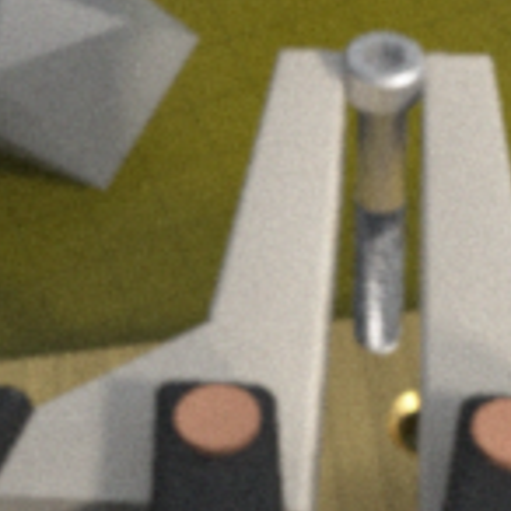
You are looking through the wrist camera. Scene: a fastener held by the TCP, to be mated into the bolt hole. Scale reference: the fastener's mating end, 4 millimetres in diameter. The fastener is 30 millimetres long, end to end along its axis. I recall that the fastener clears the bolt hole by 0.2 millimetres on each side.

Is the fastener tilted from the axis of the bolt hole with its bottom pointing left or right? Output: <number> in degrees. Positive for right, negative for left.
-1
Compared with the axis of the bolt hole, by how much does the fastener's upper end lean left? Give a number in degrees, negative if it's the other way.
-1
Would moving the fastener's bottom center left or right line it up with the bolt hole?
Right
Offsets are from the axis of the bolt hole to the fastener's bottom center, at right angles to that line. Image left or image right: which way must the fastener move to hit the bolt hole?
Image right
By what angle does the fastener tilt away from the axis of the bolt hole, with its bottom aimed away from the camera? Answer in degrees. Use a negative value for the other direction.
-10
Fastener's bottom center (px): (376, 335)
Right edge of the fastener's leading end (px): (400, 337)
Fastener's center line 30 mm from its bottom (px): (383, 57)
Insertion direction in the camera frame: [0.04, 0.74, 0.67]
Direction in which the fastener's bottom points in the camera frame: [0.01, 0.85, 0.53]
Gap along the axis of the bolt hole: 13.5 mm
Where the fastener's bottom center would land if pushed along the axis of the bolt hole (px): (376, 418)
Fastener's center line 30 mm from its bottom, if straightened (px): (378, 109)
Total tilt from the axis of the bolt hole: 10 degrees
